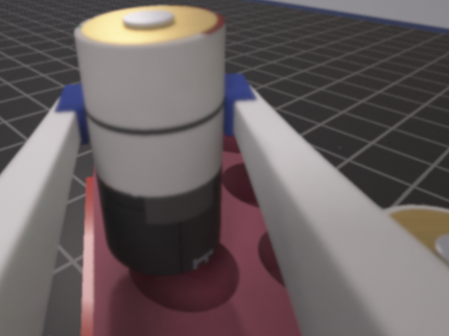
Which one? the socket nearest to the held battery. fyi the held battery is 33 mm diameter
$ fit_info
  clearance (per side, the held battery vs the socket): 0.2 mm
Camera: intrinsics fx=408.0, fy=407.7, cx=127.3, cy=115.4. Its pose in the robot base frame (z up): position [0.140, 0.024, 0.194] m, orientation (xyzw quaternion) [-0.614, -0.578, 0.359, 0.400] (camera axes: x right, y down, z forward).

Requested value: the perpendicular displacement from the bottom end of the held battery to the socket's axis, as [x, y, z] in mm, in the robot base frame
[0.6, 7.0, 0.0]
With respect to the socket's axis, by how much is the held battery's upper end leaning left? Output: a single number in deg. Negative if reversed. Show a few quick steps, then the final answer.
Tip at (162, 231)
50 mm back along its center line: (151, 68)
If it were straight, that would be at (174, 65)
The difference has a component of 21.8 px left
At about 4.26 px/mm, that's 21.8 / 4.26 = 5.1 mm
Its upper end leans asin(5.1 / 50) = 6° that way, so its tip points right
=> +6
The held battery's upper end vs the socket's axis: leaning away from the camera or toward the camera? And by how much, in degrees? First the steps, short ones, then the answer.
Tip at (162, 231)
50 mm back along its center line: (151, 68)
If it were straight, that would be at (174, 65)
The difference has a component of 3.8 px toward the camera
At about 1.35 px/mm, that's 3.8 / 1.35 = 2.8 mm
Its upper end leans asin(2.8 / 50) = 3° that way, so its tip points away from the camera
=> Toward, 3 degrees
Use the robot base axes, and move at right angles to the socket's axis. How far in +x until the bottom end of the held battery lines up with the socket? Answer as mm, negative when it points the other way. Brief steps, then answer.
Move right ≈ 6.9 mm, along [0.23, 0.97, 0.00]
Move away from the camera ≈ 1.1 mm, along [-0.97, 0.23, 0.00]
x: 6.9 × 0.23 + 1.1 × -0.97 = 0.5 mm
=> +0.5
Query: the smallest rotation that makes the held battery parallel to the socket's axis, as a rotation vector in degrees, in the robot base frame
[-6, -2, 0]
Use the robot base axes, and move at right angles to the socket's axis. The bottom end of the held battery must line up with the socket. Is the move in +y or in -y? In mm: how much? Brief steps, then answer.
Move right ≈ 6.9 mm, along [0.23, 0.97, 0.00]
Move away from the camera ≈ 1.1 mm, along [-0.97, 0.23, 0.00]
y: 6.9 × 0.97 + 1.1 × 0.23 = 6.9 mm
=> +y, 6.9 mm
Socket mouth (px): (183, 265)
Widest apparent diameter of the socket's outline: 113 px
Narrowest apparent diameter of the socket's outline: 82 px
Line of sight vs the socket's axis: 46 degrees
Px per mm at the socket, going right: 3.4
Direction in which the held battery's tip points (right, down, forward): [0.09, 0.89, 0.46]
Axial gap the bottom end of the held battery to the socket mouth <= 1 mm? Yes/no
No
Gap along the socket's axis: 12.9 mm
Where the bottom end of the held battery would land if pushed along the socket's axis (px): (159, 264)
